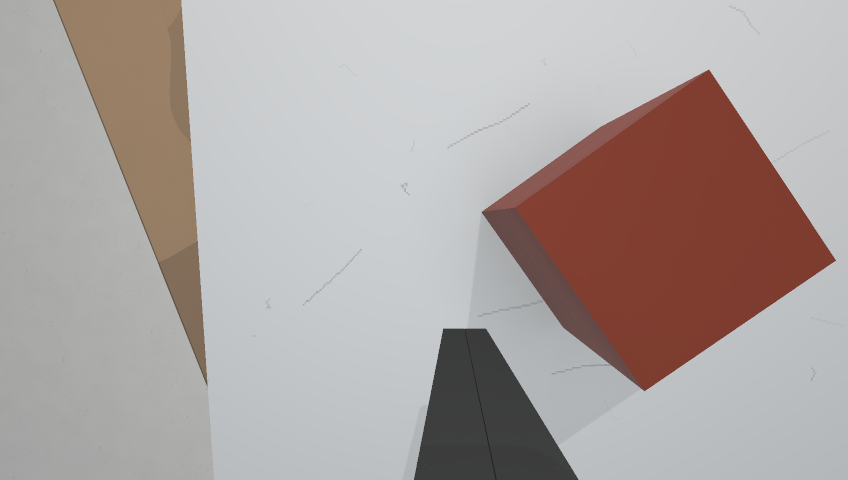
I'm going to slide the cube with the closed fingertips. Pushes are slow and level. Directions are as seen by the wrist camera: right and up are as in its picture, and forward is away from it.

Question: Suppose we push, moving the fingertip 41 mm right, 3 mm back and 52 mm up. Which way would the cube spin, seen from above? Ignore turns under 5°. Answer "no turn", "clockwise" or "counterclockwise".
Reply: clockwise
